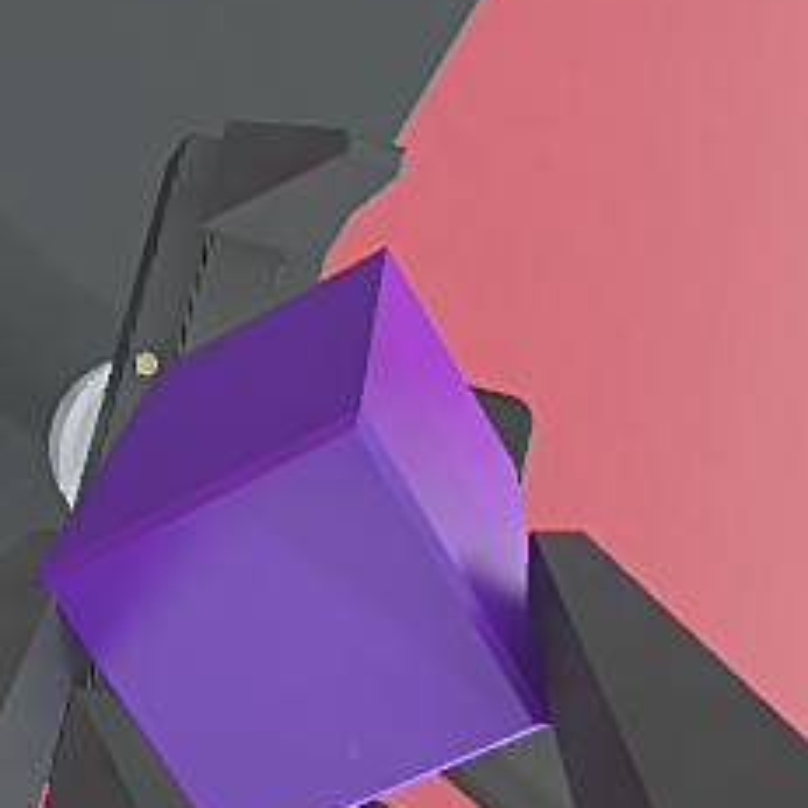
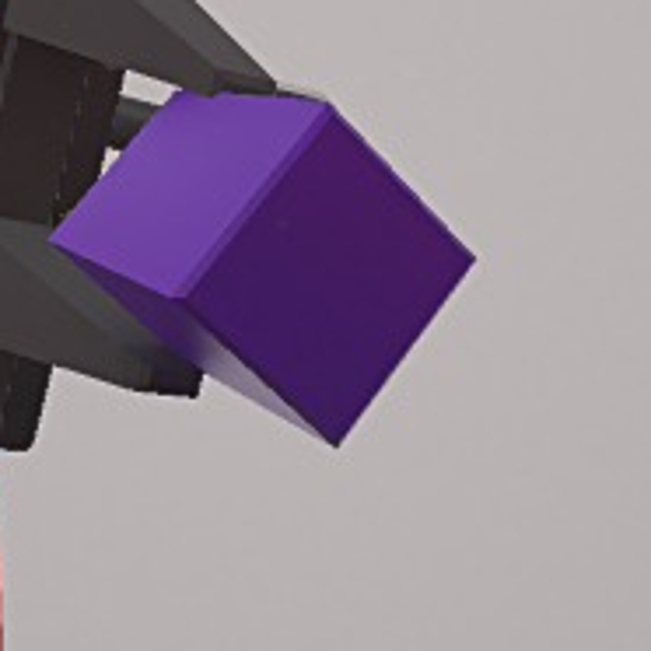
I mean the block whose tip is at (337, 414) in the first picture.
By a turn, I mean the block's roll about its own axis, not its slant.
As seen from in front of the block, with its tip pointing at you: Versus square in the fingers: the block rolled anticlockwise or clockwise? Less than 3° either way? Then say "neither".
clockwise
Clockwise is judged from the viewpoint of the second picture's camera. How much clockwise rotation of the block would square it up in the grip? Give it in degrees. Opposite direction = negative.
-30
